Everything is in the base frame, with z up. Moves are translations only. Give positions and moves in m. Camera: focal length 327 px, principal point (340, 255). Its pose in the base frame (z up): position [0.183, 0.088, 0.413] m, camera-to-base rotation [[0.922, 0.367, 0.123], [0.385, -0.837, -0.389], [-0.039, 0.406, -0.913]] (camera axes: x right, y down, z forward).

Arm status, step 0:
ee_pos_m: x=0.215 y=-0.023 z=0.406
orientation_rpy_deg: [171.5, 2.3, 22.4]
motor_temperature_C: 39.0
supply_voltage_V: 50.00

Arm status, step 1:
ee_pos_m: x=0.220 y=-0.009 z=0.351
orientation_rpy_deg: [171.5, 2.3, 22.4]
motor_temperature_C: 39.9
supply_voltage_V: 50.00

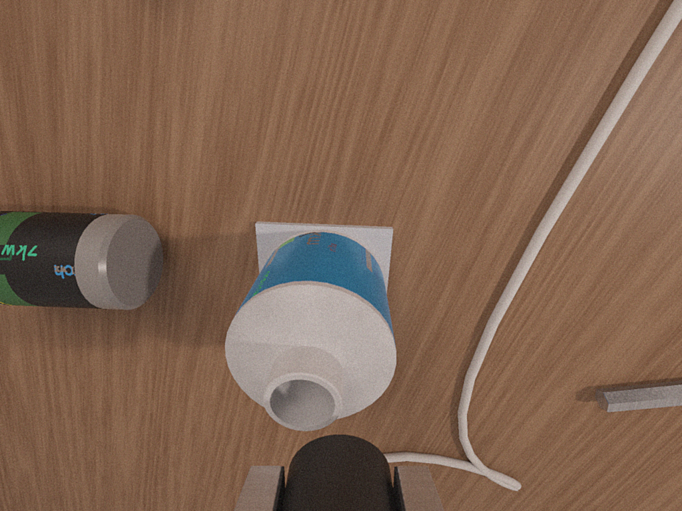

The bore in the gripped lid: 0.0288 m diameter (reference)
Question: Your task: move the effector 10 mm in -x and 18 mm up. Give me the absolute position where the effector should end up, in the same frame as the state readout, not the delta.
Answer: x=0.210 y=-0.009 z=0.369
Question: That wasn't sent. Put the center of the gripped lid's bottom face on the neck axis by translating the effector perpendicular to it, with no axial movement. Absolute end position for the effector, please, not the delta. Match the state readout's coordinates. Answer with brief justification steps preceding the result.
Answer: Now at x=0.220 y=-0.009 z=0.351
Move by x=-0.017 y=0.006 z=0.000
x: 0.220 - 0.017 = 0.203
y: -0.009 + 0.006 = -0.003
z: 0.351 + 0.000 = 0.351
So: x=0.203 y=-0.003 z=0.351
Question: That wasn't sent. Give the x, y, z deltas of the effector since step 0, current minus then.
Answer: x=0.005 y=0.014 z=-0.055
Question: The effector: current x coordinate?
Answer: 0.220 m
